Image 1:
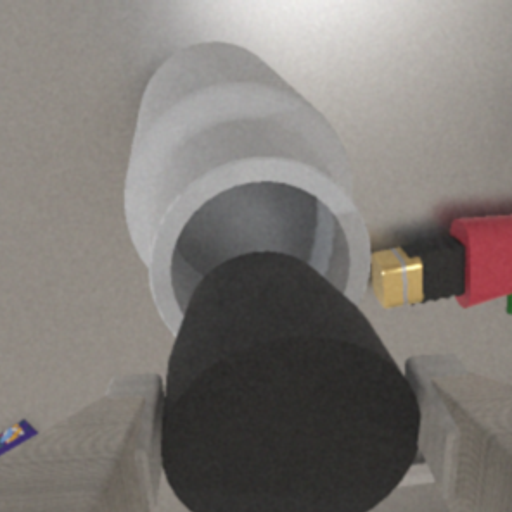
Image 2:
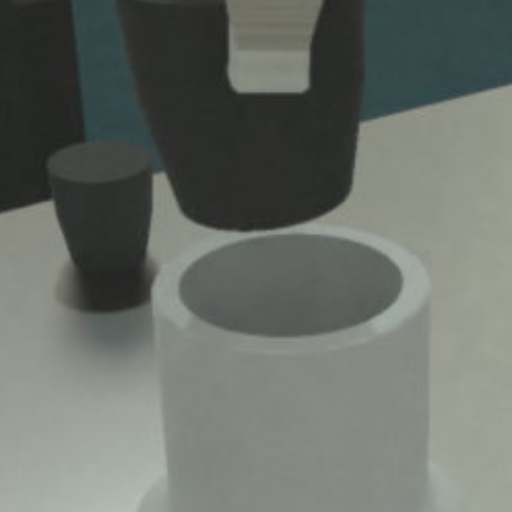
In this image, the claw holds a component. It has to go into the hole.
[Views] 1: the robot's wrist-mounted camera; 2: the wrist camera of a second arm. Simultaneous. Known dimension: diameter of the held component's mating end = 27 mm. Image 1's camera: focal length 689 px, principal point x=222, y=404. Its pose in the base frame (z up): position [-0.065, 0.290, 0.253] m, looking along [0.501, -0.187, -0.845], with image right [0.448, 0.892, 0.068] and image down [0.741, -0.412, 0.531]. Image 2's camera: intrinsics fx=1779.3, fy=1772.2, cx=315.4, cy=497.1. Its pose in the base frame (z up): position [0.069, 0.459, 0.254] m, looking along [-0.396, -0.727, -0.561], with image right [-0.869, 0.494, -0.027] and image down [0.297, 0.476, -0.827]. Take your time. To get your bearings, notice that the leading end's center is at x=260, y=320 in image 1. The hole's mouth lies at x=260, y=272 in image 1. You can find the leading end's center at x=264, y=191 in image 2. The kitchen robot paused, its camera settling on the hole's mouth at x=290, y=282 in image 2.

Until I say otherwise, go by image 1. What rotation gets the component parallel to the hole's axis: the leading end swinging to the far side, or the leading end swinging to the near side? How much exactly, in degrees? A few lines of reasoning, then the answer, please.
If it were straight, the component would be seen about 26° from end-on
It's seen about 30° from end-on
Its rear end leans 30 - 26 = 4° to the far side, so its leading end points to the near side
So: 4° to the far side

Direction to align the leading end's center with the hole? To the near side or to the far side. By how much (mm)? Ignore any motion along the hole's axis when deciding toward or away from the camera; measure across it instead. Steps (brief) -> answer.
Image 1: leading end at x=260, y=320, hole at x=260, y=272
Image 2: leading end at x=264, y=191, hole at x=290, y=282
Let g be the gap along the axis, d the offset away from image 1's camera, and s the offset to the right in image 1
s ≈ -2.1 mm
In image 1 it looks 6.4 mm out along the axis: 0.38 g + 0.92 d + 0.02 s = 6.4
In image 2 it looks 11.1 mm out along the axis: 0.89 g - 0.14 d - 0.43 s = 11.1
Solving: g = 11.8 mm, d = 2.1 mm
So: 2.1 mm to the near side

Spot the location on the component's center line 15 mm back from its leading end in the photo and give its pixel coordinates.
x=274, y=379

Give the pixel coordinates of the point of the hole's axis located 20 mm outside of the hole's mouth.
x=278, y=328

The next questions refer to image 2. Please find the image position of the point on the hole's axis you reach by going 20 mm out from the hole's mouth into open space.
x=284, y=131

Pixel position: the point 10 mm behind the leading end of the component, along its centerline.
x=255, y=114

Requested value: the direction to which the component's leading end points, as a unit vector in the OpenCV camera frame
[0.10, 0.82, 0.57]

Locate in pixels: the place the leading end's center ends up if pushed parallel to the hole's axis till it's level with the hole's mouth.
x=269, y=278

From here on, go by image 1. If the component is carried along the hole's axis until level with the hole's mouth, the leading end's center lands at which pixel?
x=251, y=288
